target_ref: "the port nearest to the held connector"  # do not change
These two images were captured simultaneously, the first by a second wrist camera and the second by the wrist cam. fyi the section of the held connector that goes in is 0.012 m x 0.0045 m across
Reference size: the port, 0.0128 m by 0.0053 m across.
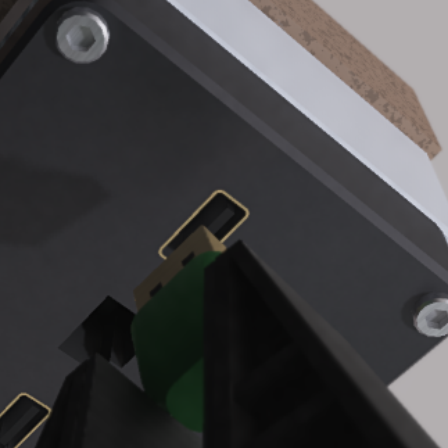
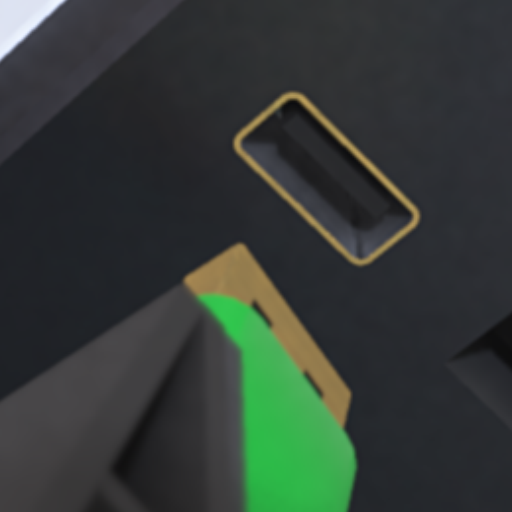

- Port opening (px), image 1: (203, 232)
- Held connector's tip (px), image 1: (179, 269)
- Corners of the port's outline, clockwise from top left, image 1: (219, 190), (248, 212), (188, 273), (159, 252)
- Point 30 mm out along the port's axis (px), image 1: (202, 362)
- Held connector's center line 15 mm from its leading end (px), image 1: (196, 318)
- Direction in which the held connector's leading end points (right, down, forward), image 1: [-0.13, -0.35, 0.93]
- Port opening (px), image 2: (327, 180)
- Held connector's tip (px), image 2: (268, 336)
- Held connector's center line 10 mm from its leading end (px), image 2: (246, 398)
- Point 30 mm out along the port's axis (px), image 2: (356, 423)
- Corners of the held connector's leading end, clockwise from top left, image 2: (182, 278), (241, 240), (353, 394), (294, 430)
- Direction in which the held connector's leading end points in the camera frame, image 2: [0.18, -0.35, 0.92]
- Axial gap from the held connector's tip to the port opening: 16.5 mm
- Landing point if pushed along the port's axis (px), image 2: (261, 212)
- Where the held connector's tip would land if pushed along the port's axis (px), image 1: (181, 206)
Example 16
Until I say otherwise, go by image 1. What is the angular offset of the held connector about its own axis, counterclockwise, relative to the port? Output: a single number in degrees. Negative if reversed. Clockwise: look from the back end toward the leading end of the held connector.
-7
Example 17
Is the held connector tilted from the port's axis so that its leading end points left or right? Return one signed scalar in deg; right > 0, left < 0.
-8
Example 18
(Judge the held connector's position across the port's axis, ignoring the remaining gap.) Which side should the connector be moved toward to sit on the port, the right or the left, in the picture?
right
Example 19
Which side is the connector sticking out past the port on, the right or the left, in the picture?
left
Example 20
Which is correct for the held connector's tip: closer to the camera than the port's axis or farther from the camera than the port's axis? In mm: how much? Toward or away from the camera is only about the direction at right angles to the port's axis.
Closer, 4.1 mm
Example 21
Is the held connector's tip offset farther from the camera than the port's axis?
No
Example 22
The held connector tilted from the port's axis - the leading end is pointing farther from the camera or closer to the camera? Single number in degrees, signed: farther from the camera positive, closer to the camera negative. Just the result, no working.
10
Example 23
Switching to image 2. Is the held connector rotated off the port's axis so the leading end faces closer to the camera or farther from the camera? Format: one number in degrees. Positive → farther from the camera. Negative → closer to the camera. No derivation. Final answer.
11
